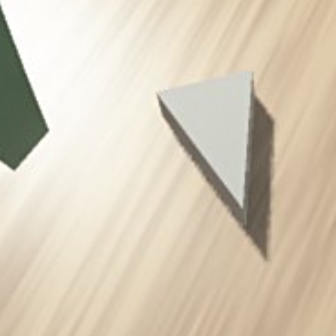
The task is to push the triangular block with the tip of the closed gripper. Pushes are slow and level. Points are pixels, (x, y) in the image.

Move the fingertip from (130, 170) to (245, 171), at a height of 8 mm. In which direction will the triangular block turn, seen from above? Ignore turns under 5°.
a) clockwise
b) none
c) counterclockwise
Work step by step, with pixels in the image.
In the image, it goes mostly right.
The center of mass is at (218, 132).
The push's line passes below the center of mass.
Pushing right, below the center of mass, turns it counterclockwise.
Answer: c
